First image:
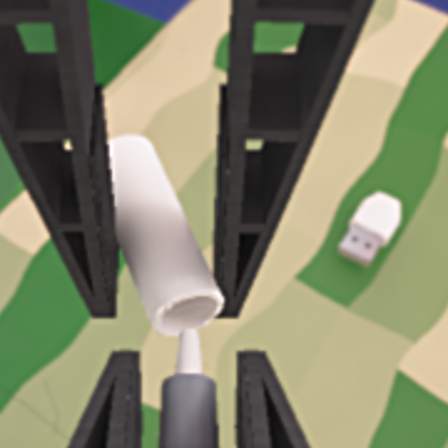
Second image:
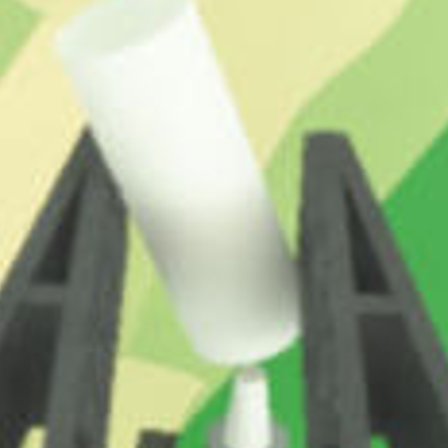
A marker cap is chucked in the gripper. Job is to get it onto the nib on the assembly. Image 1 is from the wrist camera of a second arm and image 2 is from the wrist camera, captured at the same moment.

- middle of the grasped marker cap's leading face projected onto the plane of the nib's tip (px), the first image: (188, 339)
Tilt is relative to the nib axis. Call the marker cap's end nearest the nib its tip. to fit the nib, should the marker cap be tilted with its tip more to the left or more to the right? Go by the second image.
left
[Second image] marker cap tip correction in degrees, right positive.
-21
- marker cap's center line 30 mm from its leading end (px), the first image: (123, 164)
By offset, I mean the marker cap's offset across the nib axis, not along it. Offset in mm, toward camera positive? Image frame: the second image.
-2 mm
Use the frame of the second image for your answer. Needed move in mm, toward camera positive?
2 mm
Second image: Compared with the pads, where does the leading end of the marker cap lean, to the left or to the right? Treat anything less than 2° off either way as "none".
right
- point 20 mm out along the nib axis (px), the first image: (188, 216)
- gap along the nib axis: 4 mm
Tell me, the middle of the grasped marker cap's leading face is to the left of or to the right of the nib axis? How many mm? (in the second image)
0 mm
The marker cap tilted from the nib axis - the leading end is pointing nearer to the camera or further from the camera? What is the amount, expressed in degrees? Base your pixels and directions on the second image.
0°
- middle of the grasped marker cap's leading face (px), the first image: (188, 314)
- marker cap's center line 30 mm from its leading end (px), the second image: (127, 31)
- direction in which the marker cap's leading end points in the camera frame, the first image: [0.36, 0.78, -0.51]
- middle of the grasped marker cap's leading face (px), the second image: (252, 323)
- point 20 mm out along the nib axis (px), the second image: (259, 185)
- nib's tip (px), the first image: (188, 333)
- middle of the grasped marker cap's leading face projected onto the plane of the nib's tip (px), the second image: (250, 359)
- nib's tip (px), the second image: (250, 373)
